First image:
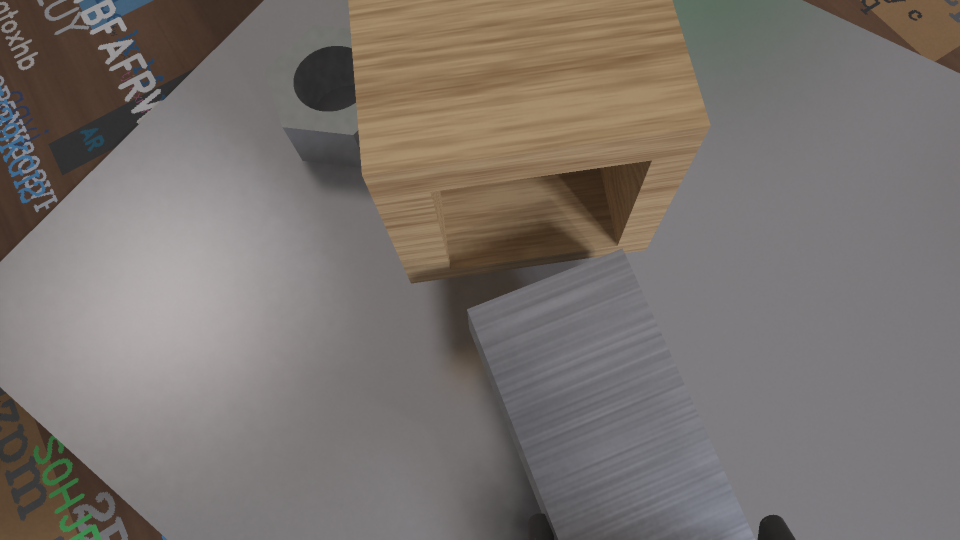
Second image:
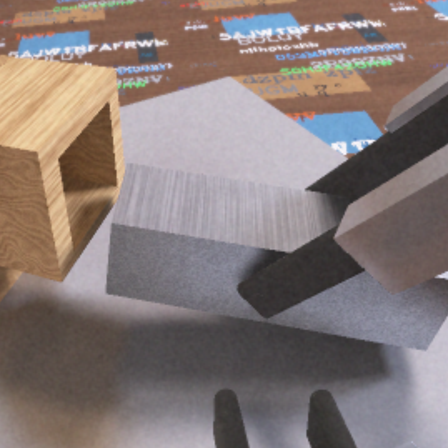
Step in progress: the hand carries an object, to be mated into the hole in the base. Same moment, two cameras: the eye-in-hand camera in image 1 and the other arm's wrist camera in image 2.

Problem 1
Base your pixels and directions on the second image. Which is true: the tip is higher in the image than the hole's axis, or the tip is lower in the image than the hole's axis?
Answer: Lower

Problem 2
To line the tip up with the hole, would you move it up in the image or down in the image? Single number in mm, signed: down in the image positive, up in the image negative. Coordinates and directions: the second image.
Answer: -17

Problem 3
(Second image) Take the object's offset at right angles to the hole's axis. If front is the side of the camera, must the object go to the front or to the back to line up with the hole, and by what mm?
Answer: To the front, 14 mm.

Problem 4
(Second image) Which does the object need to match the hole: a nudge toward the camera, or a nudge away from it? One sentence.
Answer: It needs a nudge toward the camera.

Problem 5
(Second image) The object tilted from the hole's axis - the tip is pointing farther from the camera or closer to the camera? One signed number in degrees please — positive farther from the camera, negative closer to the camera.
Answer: -16.2

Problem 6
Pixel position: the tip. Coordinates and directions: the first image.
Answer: (537, 293)

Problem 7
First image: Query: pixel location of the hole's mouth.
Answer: (537, 222)

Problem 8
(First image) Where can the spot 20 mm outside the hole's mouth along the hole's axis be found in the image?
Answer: (554, 316)

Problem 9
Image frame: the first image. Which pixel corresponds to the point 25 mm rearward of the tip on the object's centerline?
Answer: (581, 395)

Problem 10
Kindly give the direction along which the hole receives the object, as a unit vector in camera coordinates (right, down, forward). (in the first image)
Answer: [-0.13, -0.93, 0.35]

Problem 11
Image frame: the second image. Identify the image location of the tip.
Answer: (116, 227)

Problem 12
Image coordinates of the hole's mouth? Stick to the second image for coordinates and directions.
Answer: (91, 174)

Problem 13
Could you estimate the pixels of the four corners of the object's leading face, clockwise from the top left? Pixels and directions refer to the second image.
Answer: (127, 162), (120, 230), (105, 293), (111, 223)

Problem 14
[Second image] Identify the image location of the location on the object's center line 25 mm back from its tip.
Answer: (184, 238)

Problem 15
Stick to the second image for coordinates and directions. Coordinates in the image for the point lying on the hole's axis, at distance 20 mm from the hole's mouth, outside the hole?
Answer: (144, 184)

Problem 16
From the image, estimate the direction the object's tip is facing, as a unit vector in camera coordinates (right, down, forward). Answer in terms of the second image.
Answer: [-0.98, -0.15, 0.10]

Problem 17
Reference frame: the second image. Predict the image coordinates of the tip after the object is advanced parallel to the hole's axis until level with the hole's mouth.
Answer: (97, 223)

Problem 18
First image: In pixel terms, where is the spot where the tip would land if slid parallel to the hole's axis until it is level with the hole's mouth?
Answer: (532, 262)

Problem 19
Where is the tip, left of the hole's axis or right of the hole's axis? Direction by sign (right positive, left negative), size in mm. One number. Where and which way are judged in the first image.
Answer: -3
